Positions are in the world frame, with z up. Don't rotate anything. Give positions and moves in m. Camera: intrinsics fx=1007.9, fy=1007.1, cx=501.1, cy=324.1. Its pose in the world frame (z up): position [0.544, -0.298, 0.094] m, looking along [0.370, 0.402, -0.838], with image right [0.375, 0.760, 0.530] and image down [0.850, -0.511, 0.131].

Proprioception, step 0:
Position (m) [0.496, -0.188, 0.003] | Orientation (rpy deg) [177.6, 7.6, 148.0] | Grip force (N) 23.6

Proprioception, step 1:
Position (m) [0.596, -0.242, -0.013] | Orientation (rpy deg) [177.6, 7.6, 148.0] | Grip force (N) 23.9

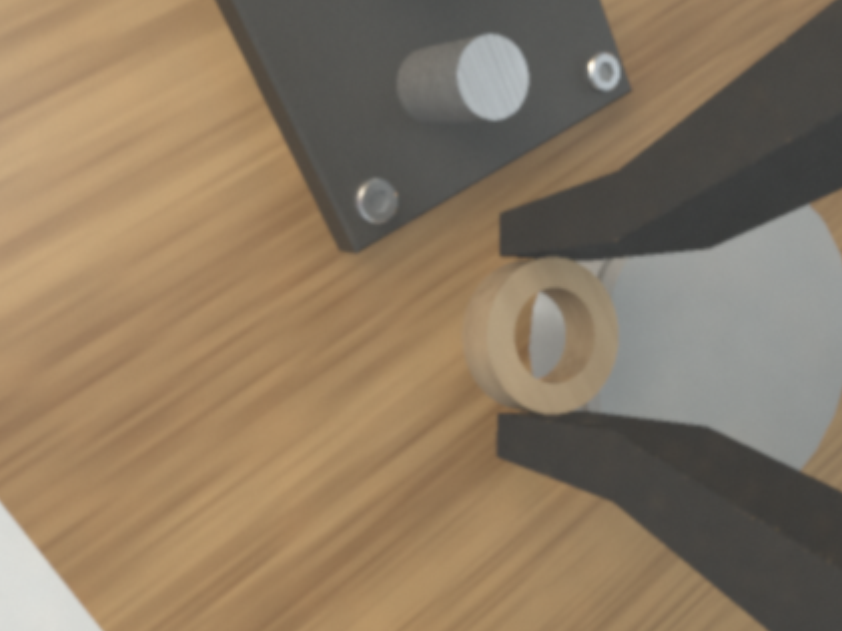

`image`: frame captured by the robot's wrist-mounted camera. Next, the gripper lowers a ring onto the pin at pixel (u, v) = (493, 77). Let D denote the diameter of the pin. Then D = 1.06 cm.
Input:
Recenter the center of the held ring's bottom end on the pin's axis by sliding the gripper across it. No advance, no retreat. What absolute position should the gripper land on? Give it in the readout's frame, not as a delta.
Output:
[0.565, -0.231, -0.013]
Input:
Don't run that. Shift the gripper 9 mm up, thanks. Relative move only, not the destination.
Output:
[0.000, 0.000, 0.009]
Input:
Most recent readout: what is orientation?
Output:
[177.6, 7.6, 148.0]
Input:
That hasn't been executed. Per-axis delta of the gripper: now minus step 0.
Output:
[0.100, -0.054, -0.016]
